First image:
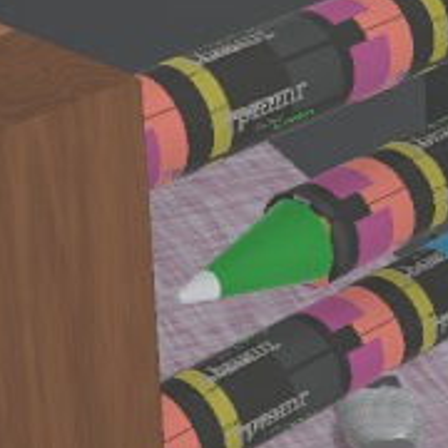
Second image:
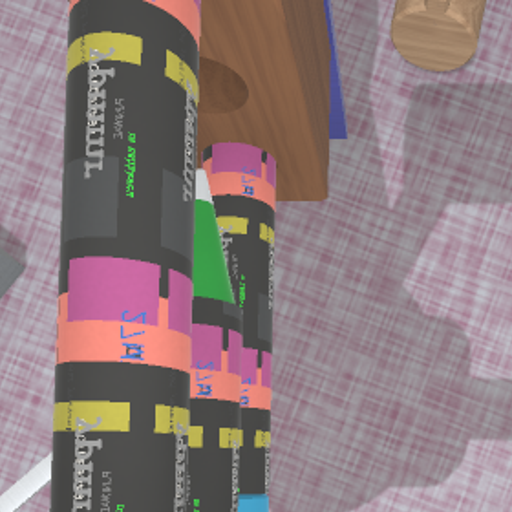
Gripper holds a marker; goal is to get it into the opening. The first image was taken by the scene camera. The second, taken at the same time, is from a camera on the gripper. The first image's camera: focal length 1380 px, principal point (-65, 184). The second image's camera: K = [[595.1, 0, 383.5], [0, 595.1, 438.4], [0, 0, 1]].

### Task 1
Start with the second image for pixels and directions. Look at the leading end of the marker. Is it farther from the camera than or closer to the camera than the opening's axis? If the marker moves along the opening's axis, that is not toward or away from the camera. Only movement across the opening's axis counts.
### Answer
Farther
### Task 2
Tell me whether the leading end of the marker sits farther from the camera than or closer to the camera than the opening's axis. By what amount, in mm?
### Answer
3 mm farther
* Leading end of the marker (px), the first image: (177, 299)
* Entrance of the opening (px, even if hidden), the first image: (99, 320)
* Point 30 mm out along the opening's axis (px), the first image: (233, 256)
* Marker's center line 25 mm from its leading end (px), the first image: (282, 248)
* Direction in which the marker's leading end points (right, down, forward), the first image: [-0.83, 0.33, -0.44]
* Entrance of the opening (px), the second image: (201, 86)
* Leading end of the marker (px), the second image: (200, 170)
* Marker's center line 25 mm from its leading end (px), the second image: (197, 288)
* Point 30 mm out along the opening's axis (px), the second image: (197, 229)
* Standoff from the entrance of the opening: 16 mm
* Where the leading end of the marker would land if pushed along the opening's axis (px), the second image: (202, 95)
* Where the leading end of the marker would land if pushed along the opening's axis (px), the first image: (103, 335)
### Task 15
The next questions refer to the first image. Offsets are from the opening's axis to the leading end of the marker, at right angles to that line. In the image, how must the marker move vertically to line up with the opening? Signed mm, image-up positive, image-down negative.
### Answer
+3 mm
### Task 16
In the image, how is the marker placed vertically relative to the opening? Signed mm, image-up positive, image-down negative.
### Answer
-3 mm
